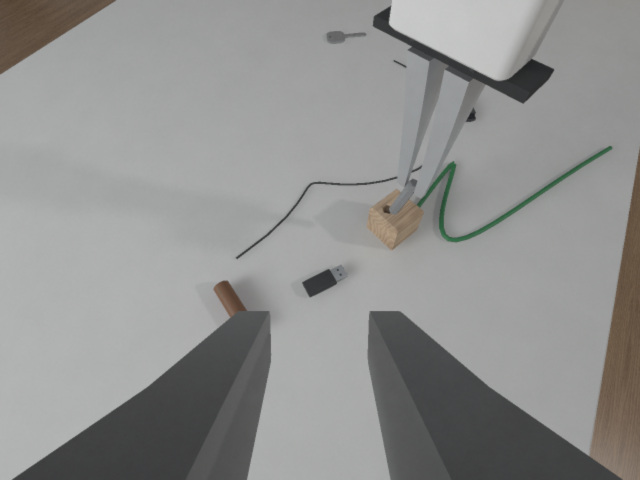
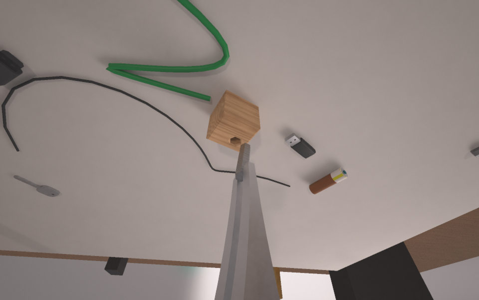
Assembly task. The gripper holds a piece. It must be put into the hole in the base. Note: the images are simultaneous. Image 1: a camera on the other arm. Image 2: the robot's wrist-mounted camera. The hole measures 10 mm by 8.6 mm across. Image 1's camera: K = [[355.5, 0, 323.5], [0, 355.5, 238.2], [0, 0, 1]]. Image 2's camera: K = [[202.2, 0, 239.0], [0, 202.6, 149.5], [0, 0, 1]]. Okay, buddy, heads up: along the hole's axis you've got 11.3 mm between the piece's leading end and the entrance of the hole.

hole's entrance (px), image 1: (388, 208)
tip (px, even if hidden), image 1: (393, 211)
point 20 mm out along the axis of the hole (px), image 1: (391, 194)
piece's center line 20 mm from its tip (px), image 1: (403, 197)
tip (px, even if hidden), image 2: (245, 147)
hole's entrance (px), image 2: (235, 141)
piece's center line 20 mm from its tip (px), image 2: (243, 161)
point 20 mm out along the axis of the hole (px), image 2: (234, 159)
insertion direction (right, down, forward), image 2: [0.01, -0.73, 0.68]
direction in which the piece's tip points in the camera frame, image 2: [0.10, -0.53, 0.84]
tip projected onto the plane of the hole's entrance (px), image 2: (245, 137)
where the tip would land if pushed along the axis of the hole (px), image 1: (391, 218)

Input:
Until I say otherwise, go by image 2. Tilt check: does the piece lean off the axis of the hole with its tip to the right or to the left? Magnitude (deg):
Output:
5° right

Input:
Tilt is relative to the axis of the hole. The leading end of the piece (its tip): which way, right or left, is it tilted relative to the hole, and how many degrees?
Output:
Right, 5°

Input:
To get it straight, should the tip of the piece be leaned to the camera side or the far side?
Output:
Lean it 15° to the camera side.

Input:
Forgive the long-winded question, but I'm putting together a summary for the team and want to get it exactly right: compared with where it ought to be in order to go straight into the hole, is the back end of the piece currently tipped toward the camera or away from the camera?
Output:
Toward

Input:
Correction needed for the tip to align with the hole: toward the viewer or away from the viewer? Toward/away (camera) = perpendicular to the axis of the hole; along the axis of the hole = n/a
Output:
away

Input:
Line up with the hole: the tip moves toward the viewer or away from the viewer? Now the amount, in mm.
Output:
5.2 mm away

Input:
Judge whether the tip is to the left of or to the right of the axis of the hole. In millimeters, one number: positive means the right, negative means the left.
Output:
9.1

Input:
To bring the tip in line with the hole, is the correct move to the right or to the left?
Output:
left

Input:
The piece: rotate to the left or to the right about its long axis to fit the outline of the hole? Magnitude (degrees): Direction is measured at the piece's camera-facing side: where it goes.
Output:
5° right
